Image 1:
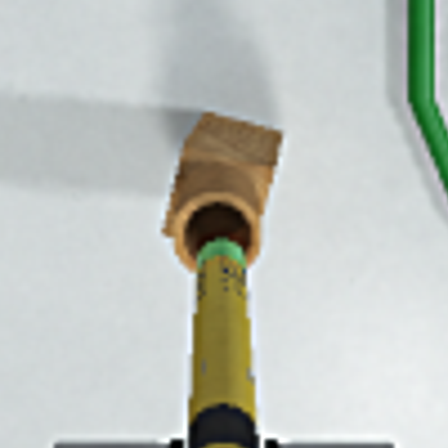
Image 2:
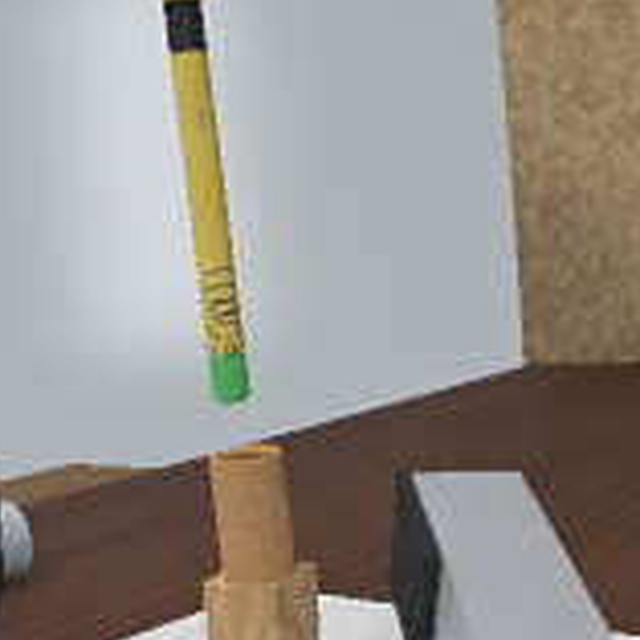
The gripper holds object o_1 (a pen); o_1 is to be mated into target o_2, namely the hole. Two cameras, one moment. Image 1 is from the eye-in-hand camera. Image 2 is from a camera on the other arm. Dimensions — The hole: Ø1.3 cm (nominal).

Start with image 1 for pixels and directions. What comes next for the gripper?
It's lined up and straight, so guide it straight in.
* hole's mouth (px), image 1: [217, 236]
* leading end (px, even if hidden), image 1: [220, 261]
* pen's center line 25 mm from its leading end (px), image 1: [221, 303]
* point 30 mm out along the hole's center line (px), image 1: [216, 280]
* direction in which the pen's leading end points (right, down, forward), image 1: [-0.01, -0.34, 0.94]
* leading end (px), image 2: [232, 400]
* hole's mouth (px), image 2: [245, 454]
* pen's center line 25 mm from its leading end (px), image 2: [219, 293]
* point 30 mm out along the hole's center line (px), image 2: [230, 327]
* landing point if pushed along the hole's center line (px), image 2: [238, 455]
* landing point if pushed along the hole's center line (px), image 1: [221, 243]
